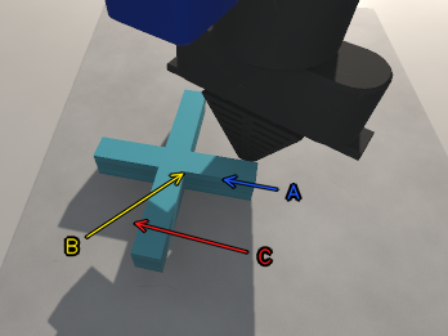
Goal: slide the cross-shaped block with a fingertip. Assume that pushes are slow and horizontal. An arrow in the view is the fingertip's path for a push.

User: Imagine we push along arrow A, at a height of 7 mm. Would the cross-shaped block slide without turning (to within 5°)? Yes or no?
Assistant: Yes
